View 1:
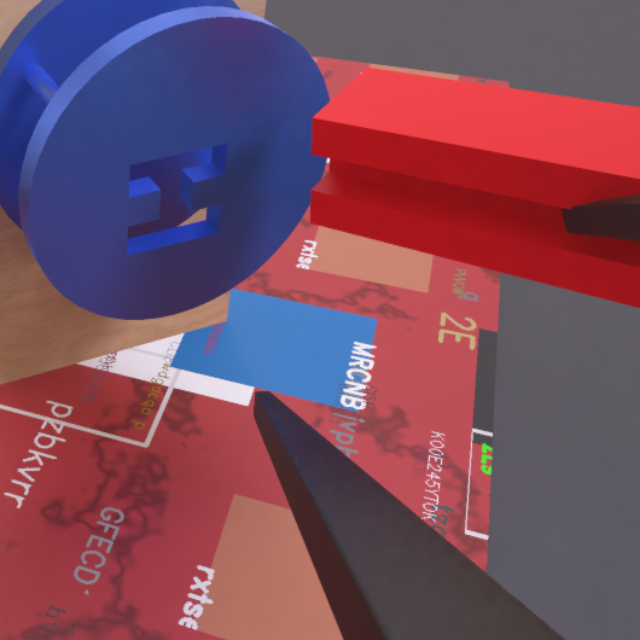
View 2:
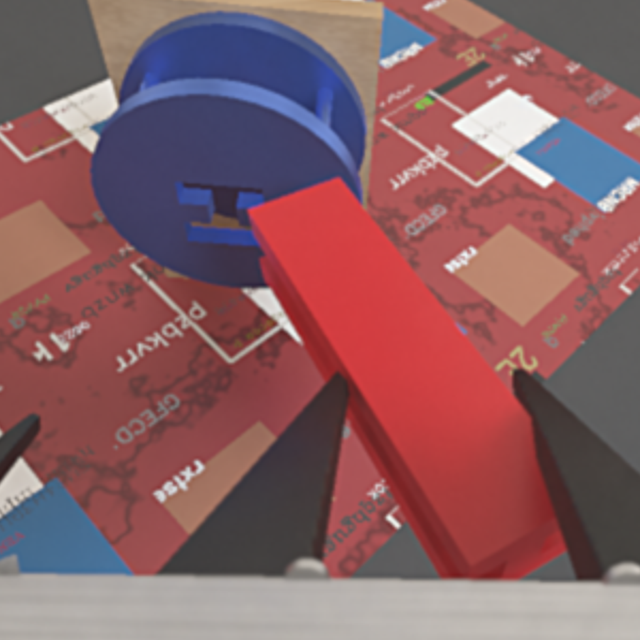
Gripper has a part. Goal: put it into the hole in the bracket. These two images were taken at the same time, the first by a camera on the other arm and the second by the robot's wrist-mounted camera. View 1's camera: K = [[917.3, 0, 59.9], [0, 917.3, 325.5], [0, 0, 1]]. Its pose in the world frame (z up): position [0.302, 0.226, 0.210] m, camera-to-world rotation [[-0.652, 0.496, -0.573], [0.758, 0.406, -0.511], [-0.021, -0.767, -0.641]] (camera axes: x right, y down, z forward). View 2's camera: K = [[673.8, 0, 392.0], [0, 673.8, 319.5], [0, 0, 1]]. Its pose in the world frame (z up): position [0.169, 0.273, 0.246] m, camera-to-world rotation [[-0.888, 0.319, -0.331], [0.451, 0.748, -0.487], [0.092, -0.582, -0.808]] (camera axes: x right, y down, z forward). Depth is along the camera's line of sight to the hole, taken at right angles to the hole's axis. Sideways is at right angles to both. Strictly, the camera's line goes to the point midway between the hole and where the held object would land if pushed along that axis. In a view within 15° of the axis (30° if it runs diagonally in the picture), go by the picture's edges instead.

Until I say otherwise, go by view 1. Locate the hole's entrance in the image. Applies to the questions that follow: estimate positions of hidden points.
[176, 200]
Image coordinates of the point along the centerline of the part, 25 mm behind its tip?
[450, 168]
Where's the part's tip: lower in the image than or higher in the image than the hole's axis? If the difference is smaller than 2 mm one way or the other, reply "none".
higher
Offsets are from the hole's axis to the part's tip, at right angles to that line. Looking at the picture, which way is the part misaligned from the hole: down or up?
Up
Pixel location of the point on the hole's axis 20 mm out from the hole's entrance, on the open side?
[215, 242]
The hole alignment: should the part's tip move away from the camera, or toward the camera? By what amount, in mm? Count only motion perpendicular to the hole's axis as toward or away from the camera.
3.8 mm toward
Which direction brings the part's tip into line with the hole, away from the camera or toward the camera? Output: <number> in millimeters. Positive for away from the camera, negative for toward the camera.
-3.8
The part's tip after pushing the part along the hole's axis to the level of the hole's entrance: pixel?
[282, 102]
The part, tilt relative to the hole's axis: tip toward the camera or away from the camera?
toward
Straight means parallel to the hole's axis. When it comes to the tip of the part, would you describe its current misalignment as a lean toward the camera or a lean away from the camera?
Toward
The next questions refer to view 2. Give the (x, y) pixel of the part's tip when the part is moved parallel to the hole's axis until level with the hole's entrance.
[308, 172]
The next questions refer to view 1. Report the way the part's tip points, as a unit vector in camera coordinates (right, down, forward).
[-0.77, -0.30, 0.57]
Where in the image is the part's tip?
[338, 145]
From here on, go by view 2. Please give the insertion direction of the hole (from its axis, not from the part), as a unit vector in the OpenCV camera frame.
[0.02, -0.81, 0.59]
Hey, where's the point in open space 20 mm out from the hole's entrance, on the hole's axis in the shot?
[212, 263]
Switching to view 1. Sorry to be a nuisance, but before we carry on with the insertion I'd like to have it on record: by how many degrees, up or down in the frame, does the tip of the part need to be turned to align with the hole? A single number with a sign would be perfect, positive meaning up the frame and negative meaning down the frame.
+25°
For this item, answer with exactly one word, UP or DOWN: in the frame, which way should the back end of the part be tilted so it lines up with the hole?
DOWN
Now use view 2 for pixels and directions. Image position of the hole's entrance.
[223, 216]
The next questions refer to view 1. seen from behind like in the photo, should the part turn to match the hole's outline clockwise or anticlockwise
clockwise
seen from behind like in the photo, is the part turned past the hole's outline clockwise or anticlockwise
anticlockwise
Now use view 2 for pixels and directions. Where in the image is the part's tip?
[300, 230]
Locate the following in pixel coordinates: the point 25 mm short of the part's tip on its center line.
[339, 287]
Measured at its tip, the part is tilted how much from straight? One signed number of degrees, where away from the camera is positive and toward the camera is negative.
+13°
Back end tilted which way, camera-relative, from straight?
Toward the camera.
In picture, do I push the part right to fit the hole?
No
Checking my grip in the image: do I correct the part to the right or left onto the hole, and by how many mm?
Left, 23.0 mm
